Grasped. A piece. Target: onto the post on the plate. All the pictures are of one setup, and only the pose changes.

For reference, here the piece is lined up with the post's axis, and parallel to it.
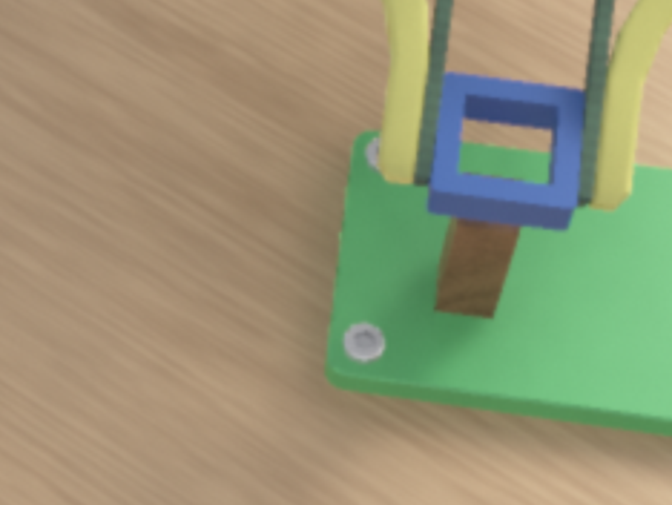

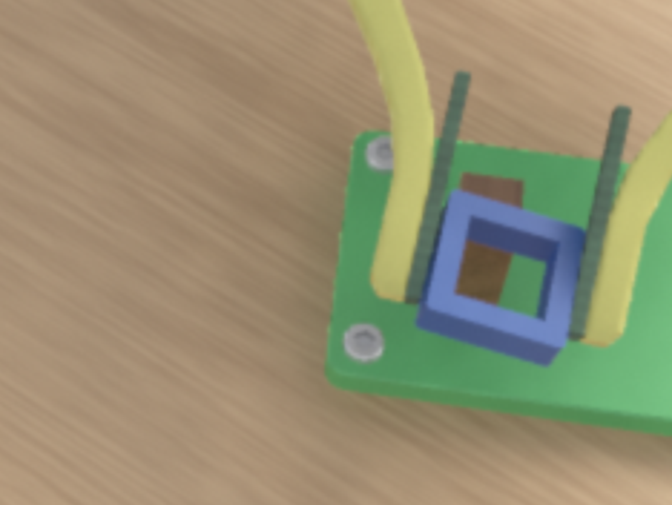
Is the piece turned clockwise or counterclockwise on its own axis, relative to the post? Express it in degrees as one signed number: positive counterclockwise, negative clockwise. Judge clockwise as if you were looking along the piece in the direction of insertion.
-5.7

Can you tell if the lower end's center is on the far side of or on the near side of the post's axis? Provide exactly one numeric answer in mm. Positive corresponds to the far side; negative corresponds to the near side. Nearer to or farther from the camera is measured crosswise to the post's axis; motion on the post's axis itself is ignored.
-15

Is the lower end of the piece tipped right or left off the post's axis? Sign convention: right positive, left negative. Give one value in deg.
-8.2

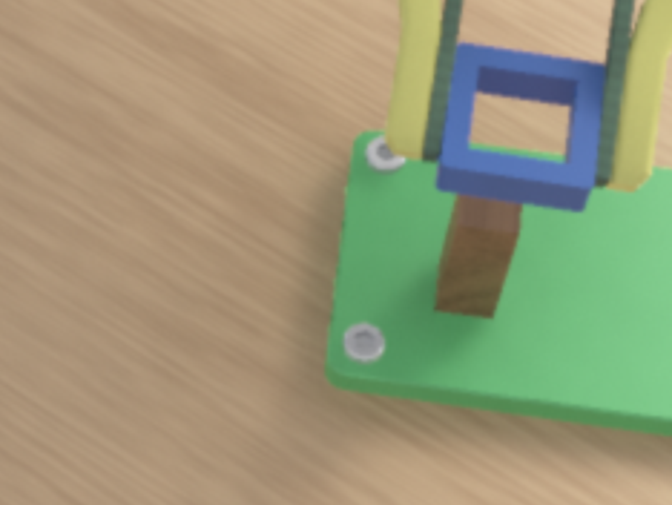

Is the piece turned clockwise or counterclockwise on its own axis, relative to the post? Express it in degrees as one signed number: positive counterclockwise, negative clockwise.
-1.4

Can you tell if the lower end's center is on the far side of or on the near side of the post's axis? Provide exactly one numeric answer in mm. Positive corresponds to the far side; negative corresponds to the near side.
-7

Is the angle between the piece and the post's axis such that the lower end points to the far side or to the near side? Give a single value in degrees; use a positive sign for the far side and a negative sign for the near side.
0.0

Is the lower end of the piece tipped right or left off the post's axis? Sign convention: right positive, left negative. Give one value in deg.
0.0

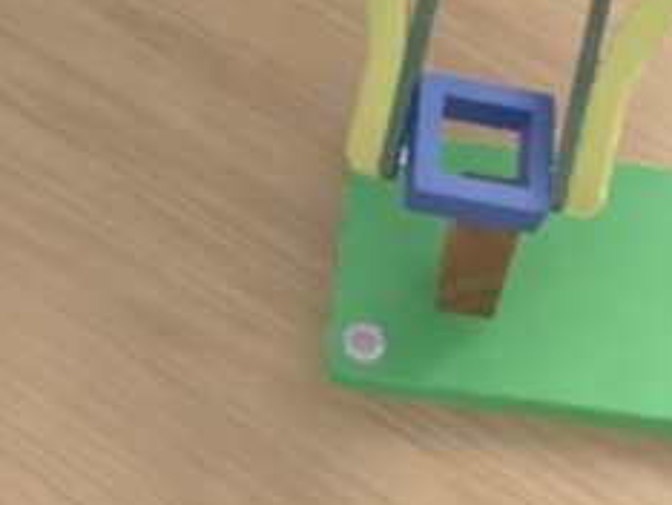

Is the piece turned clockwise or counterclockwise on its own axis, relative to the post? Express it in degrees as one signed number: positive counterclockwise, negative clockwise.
2.0

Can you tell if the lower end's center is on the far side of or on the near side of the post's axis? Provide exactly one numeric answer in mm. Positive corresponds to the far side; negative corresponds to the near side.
3

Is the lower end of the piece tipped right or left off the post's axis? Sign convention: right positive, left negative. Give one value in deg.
-9.0

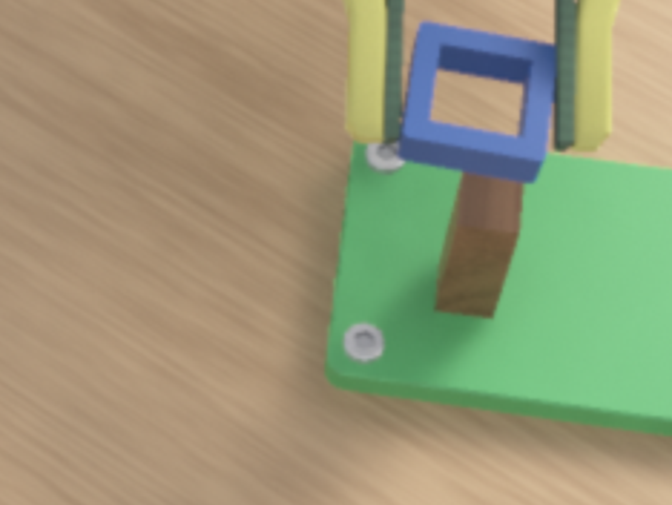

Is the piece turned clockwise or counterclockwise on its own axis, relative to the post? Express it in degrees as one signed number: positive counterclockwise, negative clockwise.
-1.6

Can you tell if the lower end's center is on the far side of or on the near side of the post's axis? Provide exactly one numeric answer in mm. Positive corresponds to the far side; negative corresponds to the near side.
6

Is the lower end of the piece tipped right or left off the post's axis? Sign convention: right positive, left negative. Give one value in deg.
-2.7

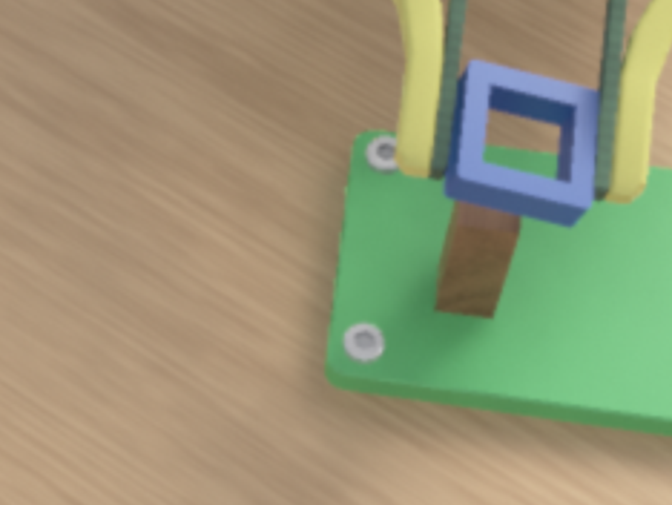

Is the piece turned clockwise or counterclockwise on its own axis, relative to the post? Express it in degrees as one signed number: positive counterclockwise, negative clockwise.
0.0

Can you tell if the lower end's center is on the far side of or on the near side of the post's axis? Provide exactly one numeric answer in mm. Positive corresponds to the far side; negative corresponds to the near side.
7

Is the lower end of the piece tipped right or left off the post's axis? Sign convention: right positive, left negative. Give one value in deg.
-11.9

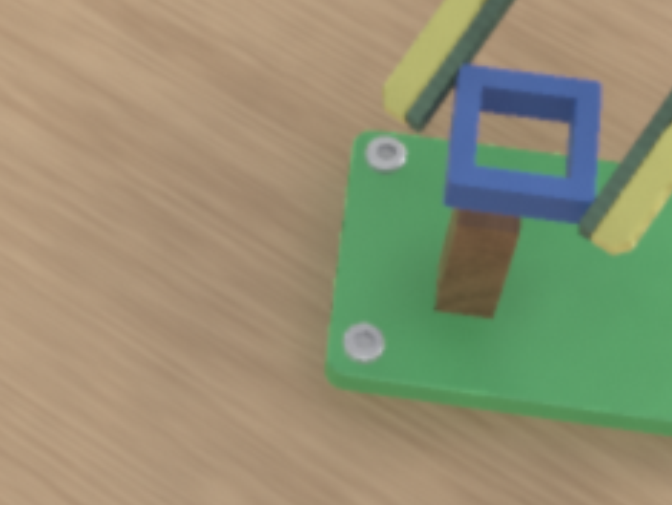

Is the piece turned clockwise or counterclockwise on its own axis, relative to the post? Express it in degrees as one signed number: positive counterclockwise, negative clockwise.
0.0

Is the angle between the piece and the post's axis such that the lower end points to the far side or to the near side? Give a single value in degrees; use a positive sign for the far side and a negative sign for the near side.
-0.1

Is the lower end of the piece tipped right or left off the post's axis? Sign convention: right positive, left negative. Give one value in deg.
0.0

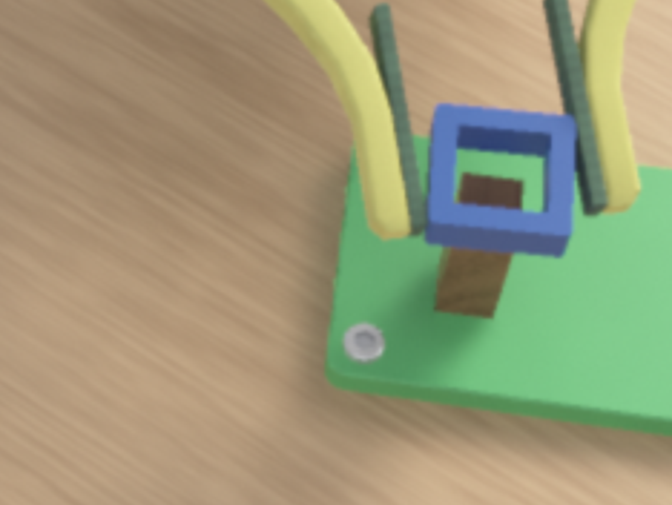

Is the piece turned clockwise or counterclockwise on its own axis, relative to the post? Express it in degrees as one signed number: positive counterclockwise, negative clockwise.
2.3

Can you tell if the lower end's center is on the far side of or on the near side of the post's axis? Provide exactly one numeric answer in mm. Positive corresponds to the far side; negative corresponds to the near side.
-2

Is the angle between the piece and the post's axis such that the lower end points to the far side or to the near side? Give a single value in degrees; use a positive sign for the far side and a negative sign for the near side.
0.0

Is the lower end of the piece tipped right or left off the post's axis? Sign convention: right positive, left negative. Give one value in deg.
0.0
